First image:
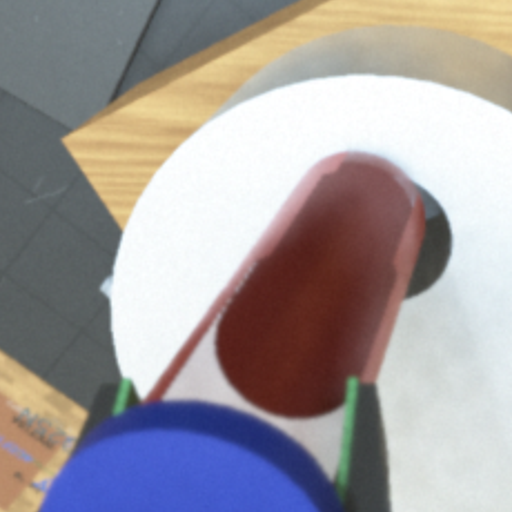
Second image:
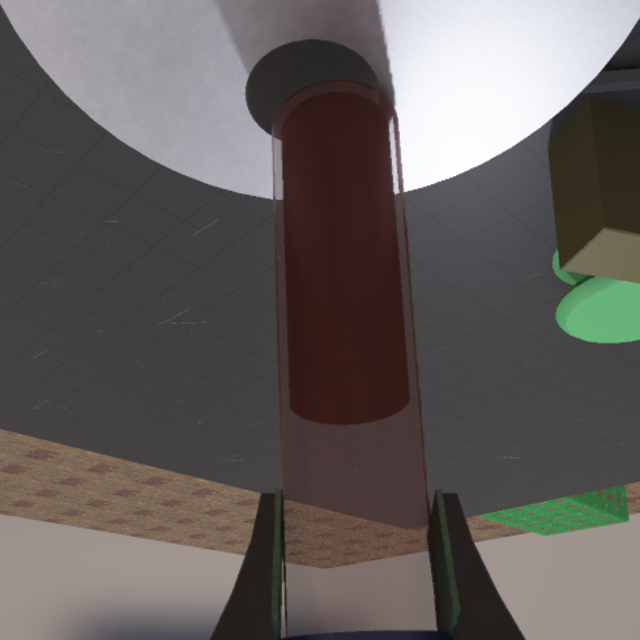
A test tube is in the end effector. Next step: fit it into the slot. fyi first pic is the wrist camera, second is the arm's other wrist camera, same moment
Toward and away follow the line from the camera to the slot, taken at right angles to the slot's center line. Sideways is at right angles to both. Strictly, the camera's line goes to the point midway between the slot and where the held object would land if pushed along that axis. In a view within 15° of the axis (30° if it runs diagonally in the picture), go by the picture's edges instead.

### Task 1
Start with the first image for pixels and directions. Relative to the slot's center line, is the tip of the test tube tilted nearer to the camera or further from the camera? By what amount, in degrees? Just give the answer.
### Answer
1° nearer

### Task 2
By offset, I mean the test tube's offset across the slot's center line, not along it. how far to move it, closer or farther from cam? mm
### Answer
farther, 3.4 mm

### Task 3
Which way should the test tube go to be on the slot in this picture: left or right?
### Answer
right

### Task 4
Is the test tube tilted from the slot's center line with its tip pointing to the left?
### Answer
no

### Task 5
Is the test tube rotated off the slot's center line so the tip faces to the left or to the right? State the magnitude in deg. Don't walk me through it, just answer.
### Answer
2° right
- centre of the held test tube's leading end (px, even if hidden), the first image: (359, 215)
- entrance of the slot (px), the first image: (385, 239)
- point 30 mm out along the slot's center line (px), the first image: (366, 302)
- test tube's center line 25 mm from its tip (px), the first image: (334, 265)
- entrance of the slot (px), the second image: (312, 97)
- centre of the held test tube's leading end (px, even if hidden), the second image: (334, 127)
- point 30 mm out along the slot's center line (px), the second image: (312, 235)
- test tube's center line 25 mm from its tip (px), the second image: (340, 238)
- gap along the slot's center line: 0.19 cm
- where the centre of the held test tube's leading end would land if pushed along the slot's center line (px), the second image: (334, 119)
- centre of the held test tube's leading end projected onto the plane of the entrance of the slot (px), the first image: (360, 212)

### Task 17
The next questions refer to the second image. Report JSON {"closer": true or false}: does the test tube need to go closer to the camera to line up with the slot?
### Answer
{"closer": true}

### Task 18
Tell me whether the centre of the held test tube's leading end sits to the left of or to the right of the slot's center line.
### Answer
right

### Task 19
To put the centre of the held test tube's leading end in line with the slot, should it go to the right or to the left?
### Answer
left
